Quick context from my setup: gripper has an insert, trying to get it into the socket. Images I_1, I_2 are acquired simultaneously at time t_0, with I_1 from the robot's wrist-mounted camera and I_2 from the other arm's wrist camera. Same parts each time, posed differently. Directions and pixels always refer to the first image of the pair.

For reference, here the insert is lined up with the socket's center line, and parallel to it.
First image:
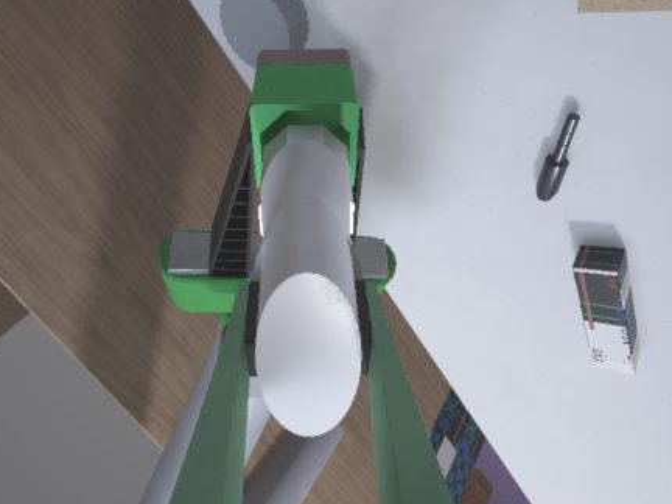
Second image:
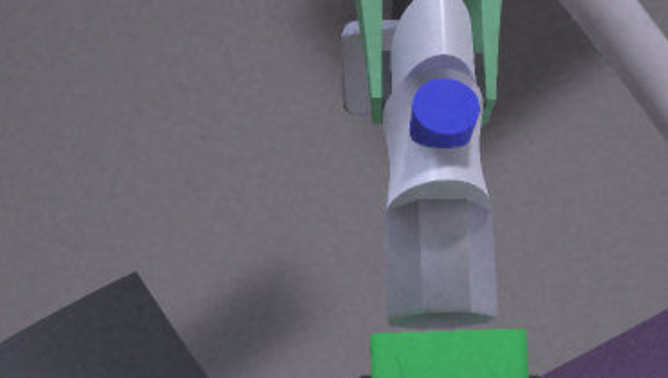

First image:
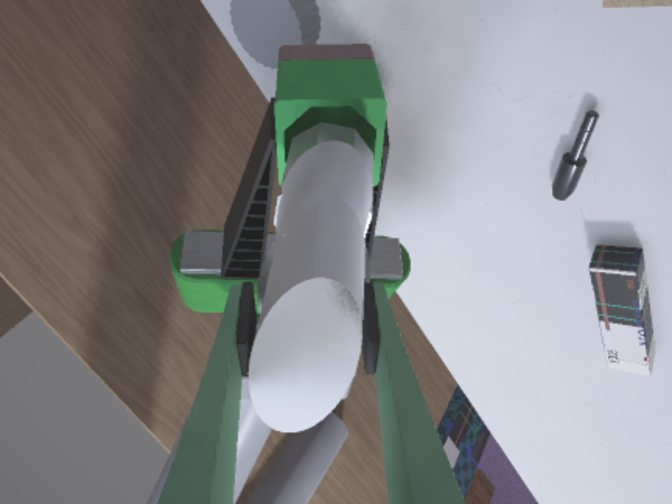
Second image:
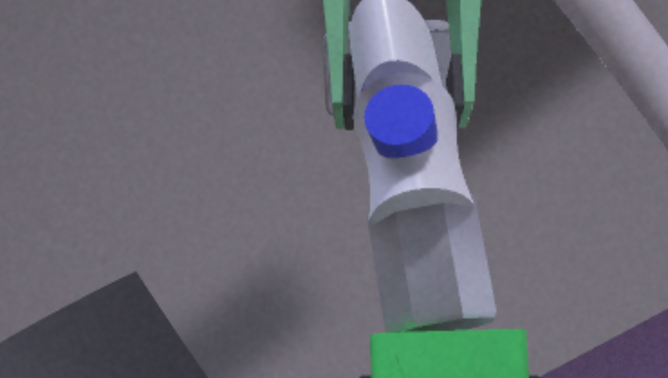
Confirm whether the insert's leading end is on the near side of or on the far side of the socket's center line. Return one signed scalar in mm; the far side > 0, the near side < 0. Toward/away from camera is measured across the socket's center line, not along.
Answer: 2.3

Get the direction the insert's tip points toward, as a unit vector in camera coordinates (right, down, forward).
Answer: [0.12, -0.65, 0.75]

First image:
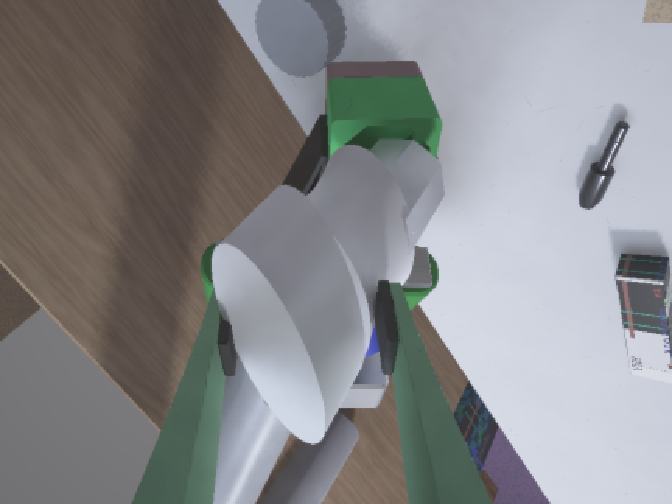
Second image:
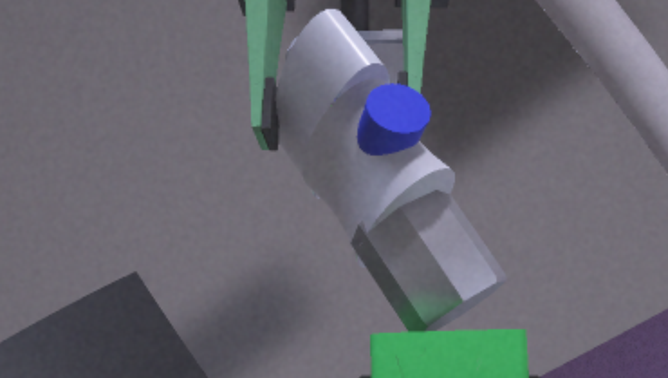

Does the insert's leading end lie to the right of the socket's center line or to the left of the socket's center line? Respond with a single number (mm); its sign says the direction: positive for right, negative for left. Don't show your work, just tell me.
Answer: 5.4

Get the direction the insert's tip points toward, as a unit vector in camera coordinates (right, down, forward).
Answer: [0.51, -0.54, 0.67]
